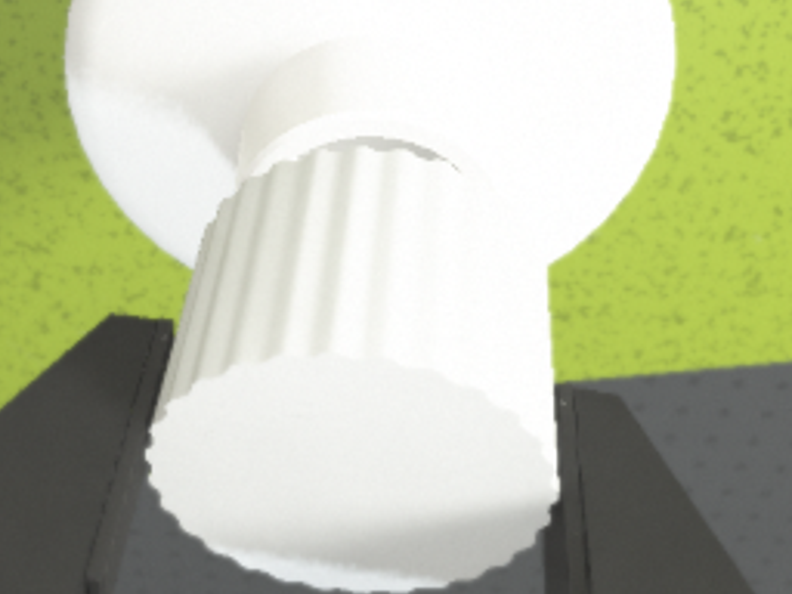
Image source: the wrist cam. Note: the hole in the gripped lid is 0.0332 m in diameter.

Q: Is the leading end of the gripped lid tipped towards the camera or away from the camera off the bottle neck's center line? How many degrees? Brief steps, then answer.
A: Leading end at (370, 284)
20 mm back along its center line: (354, 431)
If it were straight, that would be at (372, 427)
The difference has a component of 4.5 px away from the camera
At about 6.68 px/mm, that's 4.5 / 6.68 = 0.7 mm
Its back end leans asin(0.7 / 20) = 2° that way, so its leading end points towards the camera
Final answer: 2° towards

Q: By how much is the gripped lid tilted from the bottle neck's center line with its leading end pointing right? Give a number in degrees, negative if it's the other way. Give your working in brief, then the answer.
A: Leading end at (370, 284)
20 mm back along its center line: (354, 431)
If it were straight, that would be at (372, 427)
The difference has a component of 17.7 px left
At about 10.48 px/mm, that's 17.7 / 10.48 = 1.7 mm
Its back end leans asin(1.7 / 20) = 5° that way, so its leading end points right
Final answer: +5
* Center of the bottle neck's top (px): (369, 228)
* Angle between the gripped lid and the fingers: 0°
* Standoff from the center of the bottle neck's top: 9.3 mm
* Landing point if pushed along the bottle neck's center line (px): (369, 228)
